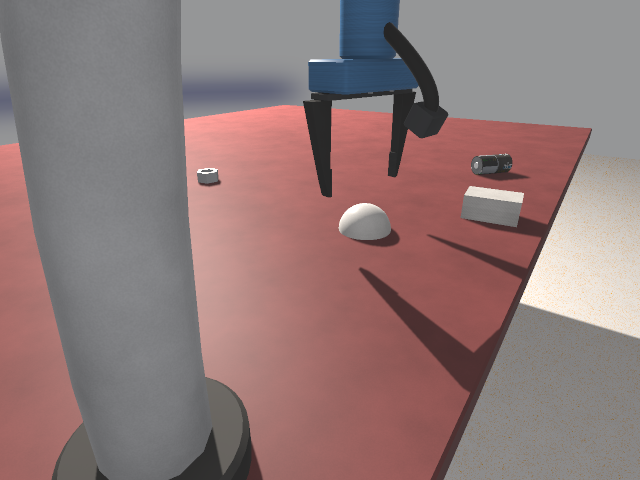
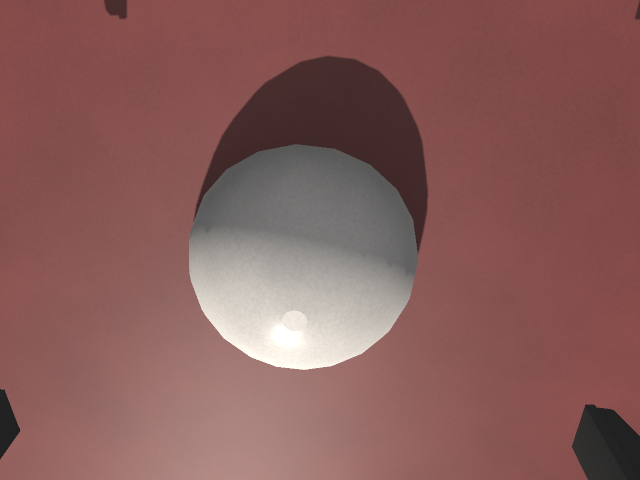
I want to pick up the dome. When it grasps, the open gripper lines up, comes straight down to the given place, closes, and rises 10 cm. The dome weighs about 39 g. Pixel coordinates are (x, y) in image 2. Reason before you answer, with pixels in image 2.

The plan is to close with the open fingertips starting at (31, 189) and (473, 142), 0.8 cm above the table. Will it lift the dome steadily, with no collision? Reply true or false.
Way in: clear.
The fingers overlap it by 1.2 cm from their tips.
They only catch its edge, so the first finger pushes it aside.
Answer: false
